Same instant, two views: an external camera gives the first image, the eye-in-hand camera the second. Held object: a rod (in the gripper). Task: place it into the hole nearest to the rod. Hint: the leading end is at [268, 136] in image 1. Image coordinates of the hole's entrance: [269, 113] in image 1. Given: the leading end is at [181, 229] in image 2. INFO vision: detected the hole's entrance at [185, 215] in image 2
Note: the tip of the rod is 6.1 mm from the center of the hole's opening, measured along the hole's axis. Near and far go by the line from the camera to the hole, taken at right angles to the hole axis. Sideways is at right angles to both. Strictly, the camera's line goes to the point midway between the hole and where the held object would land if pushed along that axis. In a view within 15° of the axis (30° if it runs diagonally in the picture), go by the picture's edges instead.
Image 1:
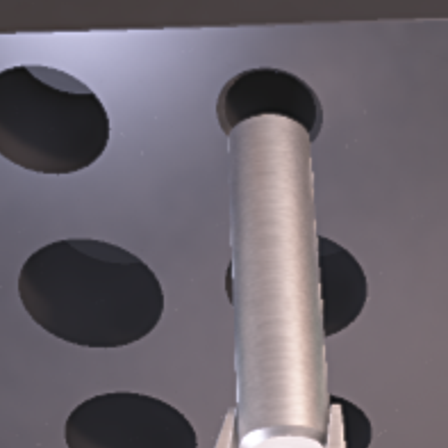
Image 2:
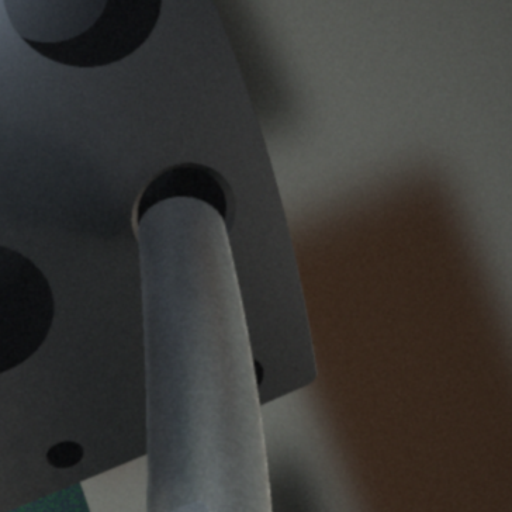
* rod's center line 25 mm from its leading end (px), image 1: [272, 207]
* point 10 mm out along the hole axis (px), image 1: [266, 133]
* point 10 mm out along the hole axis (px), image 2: [199, 231]
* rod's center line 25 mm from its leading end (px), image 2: [190, 293]
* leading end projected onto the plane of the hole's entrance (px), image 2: [173, 219]
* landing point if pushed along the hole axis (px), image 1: [270, 124]
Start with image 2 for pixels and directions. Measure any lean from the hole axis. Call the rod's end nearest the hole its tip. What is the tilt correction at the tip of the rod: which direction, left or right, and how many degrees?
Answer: Left, 18.0°
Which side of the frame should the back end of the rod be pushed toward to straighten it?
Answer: Right
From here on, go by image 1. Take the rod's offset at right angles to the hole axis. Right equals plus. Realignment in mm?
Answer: -0.7 mm
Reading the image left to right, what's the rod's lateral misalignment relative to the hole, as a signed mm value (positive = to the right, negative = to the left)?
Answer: +0.7 mm
